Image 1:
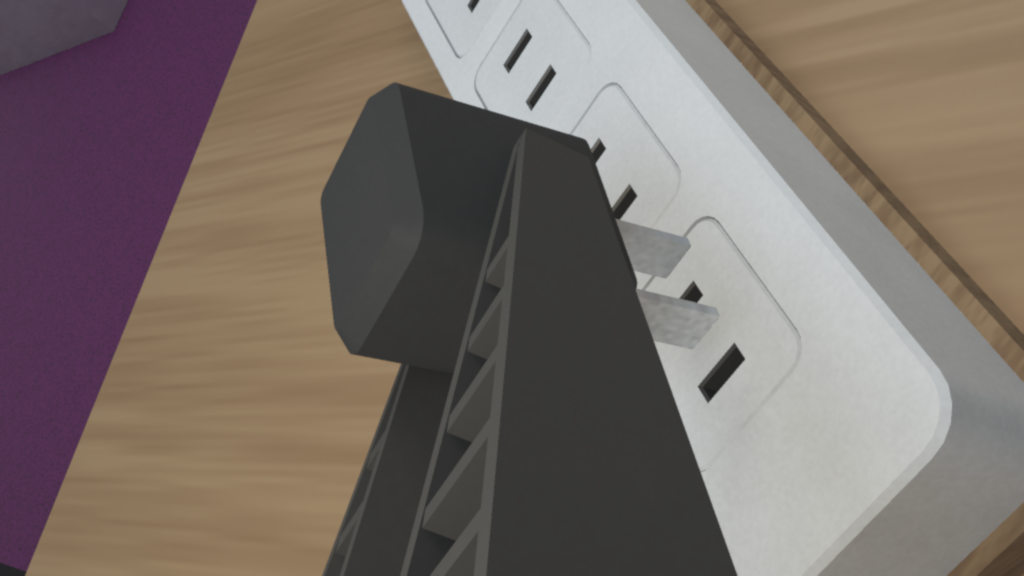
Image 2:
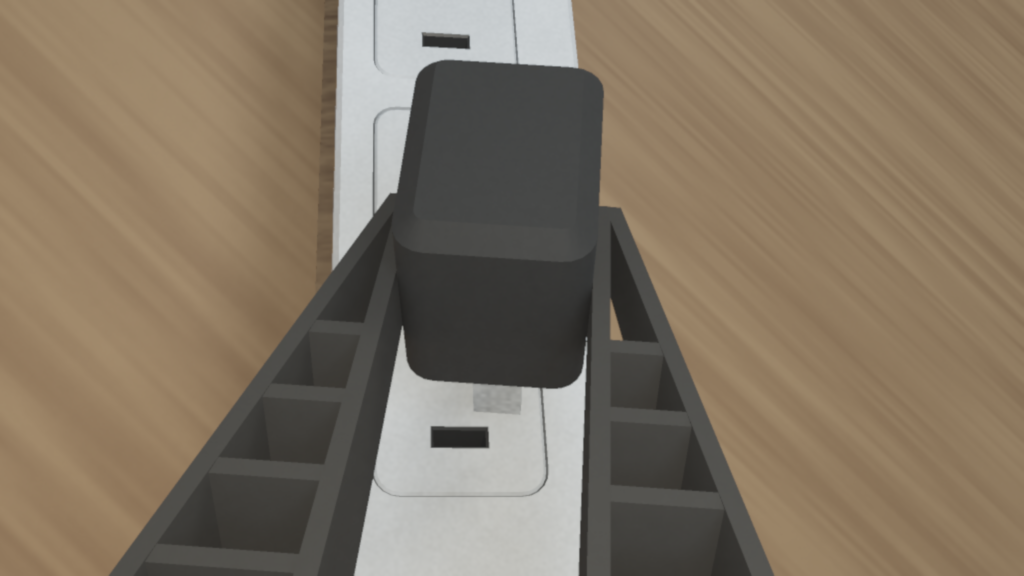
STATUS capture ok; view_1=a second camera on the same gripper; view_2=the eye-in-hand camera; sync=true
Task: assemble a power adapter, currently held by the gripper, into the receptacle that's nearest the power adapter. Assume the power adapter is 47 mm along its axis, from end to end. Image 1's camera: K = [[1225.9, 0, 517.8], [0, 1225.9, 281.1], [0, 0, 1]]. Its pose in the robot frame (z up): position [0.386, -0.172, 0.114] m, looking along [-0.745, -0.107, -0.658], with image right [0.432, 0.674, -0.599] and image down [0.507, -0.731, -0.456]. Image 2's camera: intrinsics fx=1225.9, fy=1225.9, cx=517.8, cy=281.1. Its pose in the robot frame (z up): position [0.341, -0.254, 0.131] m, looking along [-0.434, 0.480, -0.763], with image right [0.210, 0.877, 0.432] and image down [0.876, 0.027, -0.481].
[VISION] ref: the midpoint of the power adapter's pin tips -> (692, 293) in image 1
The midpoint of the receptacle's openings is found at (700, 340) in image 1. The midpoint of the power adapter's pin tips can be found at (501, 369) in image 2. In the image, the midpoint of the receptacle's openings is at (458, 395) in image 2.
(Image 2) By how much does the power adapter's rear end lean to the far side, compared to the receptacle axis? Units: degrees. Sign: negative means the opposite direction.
3
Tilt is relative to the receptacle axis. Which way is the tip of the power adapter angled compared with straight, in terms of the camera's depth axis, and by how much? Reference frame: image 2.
Toward the camera, 3°
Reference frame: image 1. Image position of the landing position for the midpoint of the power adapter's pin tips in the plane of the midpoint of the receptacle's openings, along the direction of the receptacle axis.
(719, 302)
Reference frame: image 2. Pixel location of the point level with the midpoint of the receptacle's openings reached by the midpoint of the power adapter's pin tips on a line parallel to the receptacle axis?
(496, 385)
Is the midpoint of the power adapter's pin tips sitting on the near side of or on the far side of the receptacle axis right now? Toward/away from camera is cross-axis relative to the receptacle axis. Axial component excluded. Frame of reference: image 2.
Far side
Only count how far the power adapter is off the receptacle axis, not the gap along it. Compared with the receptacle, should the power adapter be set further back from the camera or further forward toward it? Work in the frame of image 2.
Further forward
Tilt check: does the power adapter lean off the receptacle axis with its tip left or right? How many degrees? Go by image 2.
8° right
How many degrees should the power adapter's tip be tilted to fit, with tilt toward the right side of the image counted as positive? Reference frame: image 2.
-8°
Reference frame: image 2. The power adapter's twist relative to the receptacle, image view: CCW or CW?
CW
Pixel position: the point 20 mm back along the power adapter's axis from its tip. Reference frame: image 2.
(501, 285)
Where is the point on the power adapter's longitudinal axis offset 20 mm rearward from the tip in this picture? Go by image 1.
(559, 260)
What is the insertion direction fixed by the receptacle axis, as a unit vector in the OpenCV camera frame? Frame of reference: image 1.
[0.79, 0.25, 0.56]
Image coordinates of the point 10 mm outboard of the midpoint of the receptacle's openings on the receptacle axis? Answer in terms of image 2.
(466, 362)
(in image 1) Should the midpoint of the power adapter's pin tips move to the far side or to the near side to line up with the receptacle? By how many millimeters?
1.2 mm to the far side
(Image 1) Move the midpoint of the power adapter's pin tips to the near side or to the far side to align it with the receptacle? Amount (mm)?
1.2 mm to the far side
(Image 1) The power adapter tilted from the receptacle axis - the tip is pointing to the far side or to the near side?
Near side
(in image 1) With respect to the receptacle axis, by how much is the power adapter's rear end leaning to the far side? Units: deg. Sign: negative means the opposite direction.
8
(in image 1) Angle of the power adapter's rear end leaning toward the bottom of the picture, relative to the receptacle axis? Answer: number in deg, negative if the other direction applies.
4
